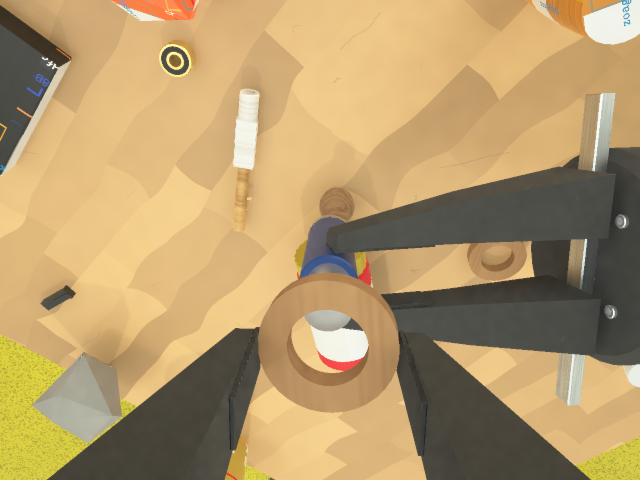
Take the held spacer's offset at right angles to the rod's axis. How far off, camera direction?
4 mm too far from the camera.
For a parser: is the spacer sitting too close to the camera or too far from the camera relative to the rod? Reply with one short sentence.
It is too far from the camera.
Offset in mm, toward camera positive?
-4 mm
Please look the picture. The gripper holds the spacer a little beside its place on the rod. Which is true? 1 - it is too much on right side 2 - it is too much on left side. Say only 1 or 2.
1
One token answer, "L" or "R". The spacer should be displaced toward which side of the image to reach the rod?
L
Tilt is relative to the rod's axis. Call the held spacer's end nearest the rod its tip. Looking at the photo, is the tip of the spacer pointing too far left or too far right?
It's pointing too far right.
